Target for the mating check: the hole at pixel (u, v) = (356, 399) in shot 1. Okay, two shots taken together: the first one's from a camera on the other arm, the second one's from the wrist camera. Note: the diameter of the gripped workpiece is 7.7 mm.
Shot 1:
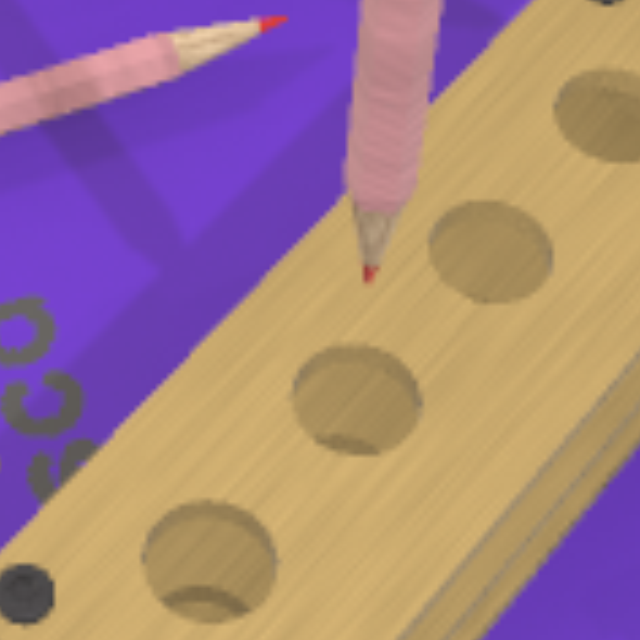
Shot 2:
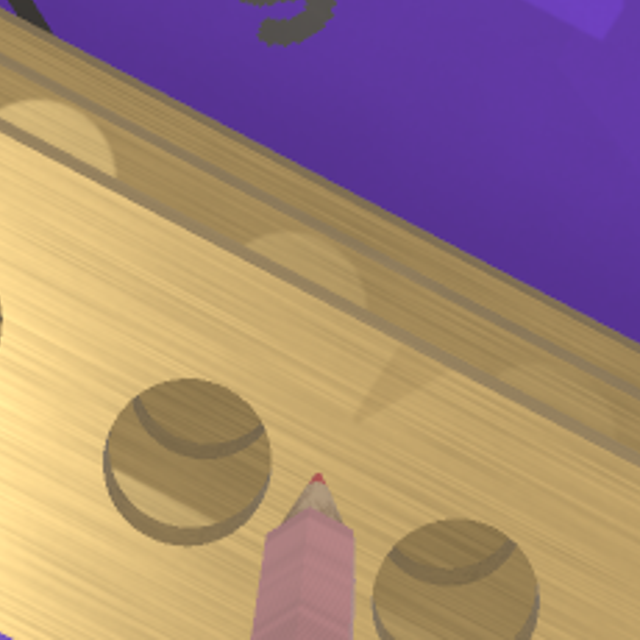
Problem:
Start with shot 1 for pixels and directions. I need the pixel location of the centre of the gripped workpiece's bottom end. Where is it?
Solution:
(368,281)

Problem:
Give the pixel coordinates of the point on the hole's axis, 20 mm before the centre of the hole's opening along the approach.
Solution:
(375,302)

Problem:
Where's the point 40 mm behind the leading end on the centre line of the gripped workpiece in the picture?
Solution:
(394,59)

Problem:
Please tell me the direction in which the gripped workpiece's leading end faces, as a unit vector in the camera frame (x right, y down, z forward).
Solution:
[0.03, 0.60, 0.80]

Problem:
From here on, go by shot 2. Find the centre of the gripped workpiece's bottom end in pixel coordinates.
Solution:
(318,477)

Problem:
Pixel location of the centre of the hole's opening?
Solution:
(187,462)

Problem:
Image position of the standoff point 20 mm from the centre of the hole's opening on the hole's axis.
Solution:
(165,554)

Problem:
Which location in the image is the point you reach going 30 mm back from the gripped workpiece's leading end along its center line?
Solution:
(305,617)

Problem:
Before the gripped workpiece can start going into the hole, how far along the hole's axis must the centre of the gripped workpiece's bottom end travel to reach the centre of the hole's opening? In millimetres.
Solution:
7 mm

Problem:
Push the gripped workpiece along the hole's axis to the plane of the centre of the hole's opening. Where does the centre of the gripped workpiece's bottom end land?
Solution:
(320,449)

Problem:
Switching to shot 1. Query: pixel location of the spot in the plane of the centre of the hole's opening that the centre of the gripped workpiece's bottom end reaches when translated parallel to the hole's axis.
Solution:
(362,312)

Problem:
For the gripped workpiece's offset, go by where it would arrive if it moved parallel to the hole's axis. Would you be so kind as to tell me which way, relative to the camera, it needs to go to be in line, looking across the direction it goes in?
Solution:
Toward the camera

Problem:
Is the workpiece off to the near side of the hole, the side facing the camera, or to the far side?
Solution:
far

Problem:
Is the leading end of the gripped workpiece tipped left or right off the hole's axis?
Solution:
Right

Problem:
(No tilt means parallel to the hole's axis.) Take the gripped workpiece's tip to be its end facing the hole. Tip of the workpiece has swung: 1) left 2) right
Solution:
2

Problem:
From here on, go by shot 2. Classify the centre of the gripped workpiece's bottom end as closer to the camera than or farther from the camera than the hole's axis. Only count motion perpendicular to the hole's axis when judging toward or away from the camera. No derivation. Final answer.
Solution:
Closer

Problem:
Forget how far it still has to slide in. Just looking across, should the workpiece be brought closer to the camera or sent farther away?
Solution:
farther away
